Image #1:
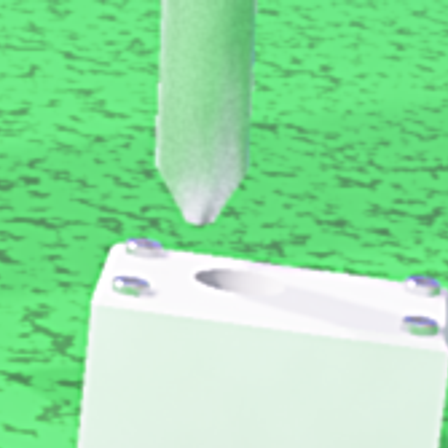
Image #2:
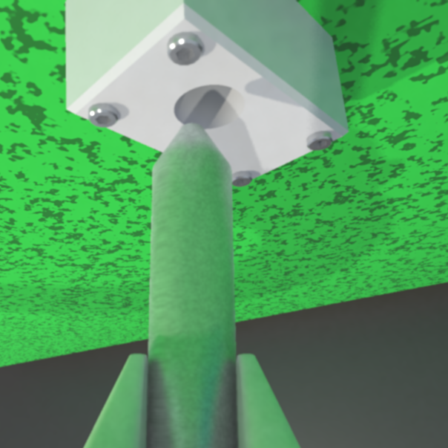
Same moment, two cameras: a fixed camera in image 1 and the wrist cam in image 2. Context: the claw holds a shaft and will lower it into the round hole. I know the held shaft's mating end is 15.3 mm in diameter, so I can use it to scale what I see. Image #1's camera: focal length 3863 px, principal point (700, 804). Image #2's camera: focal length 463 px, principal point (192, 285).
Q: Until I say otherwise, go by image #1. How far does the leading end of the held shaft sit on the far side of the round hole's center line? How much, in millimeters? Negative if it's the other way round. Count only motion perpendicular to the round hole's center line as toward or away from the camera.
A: 1.7
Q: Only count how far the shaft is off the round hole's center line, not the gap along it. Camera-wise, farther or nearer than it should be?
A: Farther
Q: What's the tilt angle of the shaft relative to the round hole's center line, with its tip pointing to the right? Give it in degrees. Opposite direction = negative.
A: 3
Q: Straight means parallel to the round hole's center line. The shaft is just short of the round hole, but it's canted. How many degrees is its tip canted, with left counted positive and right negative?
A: -3°
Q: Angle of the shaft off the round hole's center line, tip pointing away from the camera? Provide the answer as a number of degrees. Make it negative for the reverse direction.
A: 3
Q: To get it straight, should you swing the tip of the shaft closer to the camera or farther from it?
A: closer
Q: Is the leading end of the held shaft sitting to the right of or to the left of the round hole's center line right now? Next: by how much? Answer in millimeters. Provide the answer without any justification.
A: Left, 7.7 mm
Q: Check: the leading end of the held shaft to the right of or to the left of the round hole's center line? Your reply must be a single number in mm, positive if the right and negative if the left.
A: -7.7
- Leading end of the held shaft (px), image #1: (199, 219)
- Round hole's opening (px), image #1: (239, 281)
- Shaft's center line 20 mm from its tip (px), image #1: (205, 101)
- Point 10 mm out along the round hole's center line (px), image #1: (246, 223)
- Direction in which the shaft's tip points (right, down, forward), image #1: [-0.10, 0.90, 0.42]
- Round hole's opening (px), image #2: (209, 108)
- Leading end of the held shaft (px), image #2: (192, 129)
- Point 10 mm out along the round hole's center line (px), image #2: (213, 149)
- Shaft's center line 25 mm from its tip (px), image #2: (192, 249)
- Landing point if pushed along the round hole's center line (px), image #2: (188, 90)
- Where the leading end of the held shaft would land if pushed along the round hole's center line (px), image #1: (193, 273)
